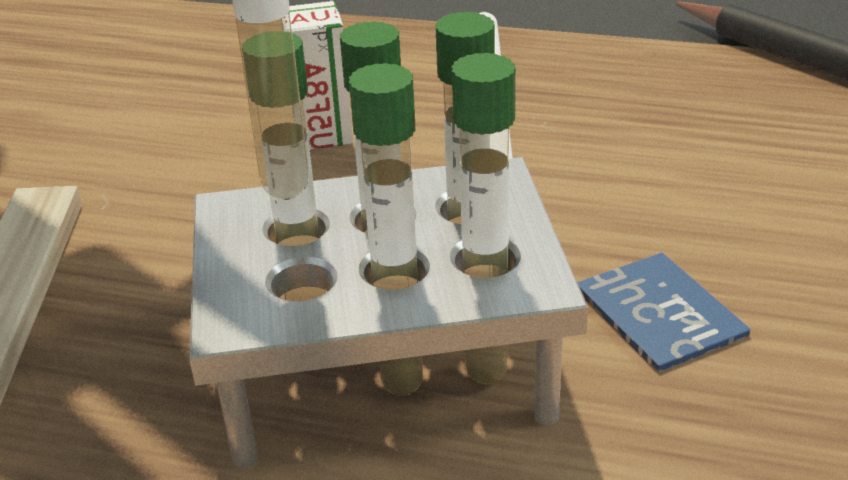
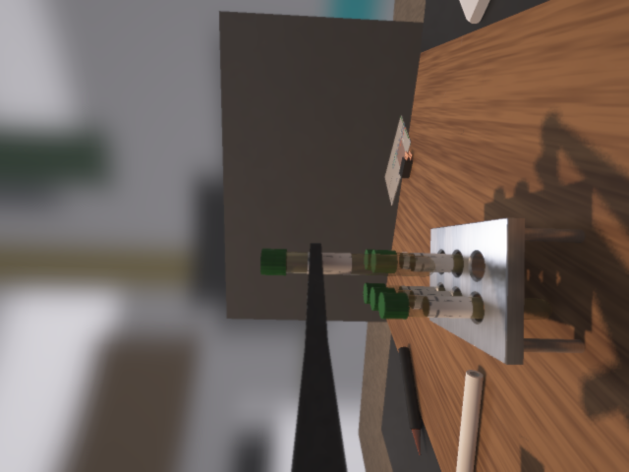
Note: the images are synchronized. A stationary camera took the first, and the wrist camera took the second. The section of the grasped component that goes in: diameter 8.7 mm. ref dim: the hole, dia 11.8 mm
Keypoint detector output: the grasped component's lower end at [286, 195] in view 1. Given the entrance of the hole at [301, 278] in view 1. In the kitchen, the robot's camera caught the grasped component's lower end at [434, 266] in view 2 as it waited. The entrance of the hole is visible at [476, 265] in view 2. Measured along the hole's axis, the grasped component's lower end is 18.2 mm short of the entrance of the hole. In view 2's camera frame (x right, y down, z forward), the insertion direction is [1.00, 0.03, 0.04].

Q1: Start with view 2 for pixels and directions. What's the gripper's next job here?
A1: It's lined up and straight, so slide it straight in.
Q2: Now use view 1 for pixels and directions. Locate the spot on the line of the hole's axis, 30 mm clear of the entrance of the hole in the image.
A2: [283, 141]
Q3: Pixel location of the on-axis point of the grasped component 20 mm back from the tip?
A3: [273, 96]
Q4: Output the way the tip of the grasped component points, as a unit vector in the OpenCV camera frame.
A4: [0.04, 0.81, 0.58]
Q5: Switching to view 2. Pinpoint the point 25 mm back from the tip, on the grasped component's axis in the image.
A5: [375, 264]
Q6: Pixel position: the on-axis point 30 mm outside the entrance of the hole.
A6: [406, 263]
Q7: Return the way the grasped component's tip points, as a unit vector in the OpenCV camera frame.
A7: [1.00, 0.03, 0.04]
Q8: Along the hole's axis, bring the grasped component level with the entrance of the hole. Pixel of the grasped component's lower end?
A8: [477, 267]
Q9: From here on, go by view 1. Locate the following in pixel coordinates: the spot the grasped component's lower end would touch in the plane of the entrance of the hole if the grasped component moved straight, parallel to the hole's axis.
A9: [297, 276]
